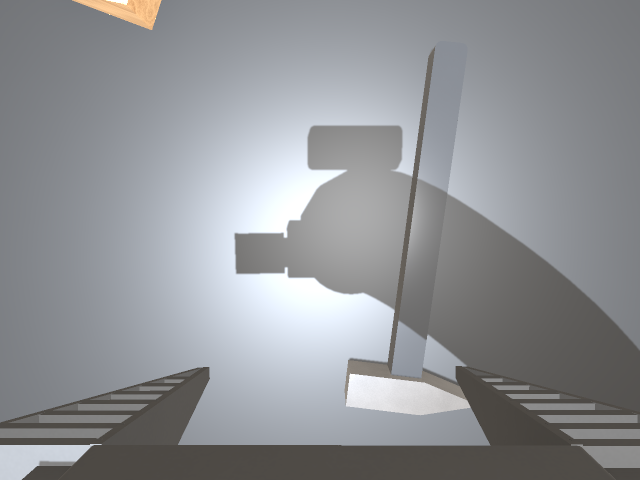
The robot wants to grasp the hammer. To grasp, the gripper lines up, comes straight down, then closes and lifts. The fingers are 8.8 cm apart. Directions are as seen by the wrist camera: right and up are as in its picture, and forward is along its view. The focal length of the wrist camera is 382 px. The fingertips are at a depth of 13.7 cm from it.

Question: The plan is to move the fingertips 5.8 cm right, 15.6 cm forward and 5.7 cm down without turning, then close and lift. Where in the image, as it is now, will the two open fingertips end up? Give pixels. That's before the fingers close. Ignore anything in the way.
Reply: (343, 376) and (459, 376)

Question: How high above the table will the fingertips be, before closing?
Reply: 0.9 cm

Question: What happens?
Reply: It's held firmly, and lifts cleanly.

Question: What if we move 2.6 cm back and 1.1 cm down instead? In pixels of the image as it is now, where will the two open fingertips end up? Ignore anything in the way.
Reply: (183, 440) and (487, 441)

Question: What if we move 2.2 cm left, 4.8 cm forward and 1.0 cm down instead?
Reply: (193, 359) and (374, 359)

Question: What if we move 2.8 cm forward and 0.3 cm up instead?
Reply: (228, 344) and (432, 343)

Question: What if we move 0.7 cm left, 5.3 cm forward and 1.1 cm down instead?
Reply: (225, 358) and (402, 357)
